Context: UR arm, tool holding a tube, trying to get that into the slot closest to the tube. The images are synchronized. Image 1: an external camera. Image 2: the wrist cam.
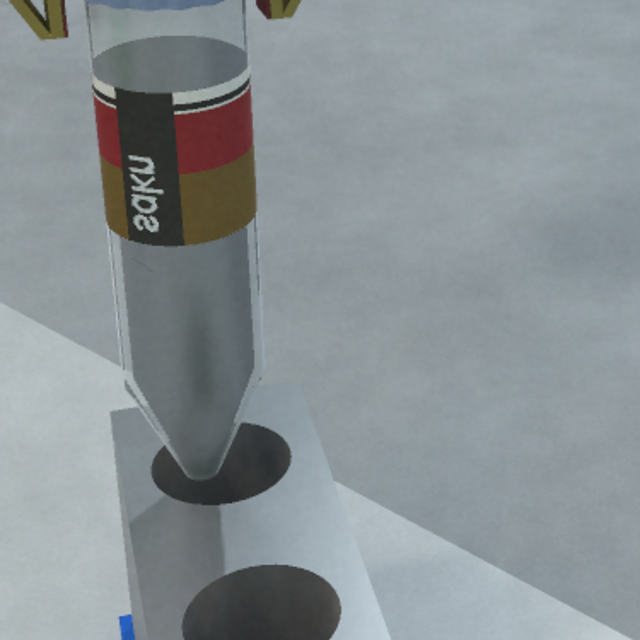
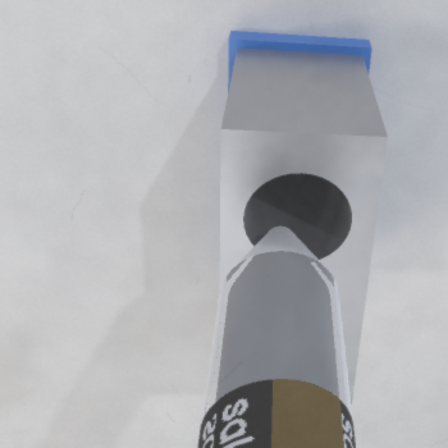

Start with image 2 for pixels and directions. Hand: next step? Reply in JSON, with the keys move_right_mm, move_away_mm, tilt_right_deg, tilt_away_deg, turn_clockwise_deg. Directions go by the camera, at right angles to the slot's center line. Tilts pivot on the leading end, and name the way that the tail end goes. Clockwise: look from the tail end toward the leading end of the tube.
{"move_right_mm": 4.5, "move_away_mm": -3.7, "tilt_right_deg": 0, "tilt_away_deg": 0, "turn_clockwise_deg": 0}
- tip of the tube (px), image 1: (202, 470)
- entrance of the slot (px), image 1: (222, 461)
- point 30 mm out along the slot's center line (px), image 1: (213, 335)
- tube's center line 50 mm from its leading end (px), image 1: (185, 249)
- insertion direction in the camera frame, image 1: [-0.07, 0.90, 0.43]
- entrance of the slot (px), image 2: (298, 220)
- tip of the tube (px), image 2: (280, 237)
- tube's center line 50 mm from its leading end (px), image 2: (278, 397)
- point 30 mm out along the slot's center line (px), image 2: (300, 300)
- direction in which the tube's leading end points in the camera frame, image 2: [-0.09, -0.45, 0.89]
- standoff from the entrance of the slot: 1.8 mm
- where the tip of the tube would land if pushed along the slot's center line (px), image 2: (280, 232)
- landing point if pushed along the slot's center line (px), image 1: (203, 477)
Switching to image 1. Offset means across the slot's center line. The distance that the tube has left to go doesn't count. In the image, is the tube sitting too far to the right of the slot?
No
